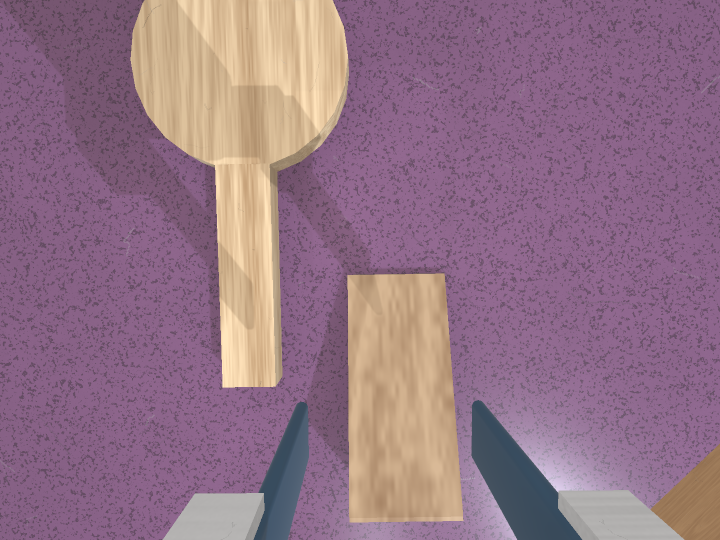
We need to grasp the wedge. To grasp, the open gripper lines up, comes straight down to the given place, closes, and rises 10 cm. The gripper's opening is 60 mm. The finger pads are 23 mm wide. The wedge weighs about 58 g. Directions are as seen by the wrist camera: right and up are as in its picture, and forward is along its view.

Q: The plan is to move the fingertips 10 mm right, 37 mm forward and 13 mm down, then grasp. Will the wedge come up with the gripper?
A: Yes

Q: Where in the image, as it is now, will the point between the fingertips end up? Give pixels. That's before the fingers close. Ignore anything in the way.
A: [402, 419]

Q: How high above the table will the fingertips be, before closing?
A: 17 mm
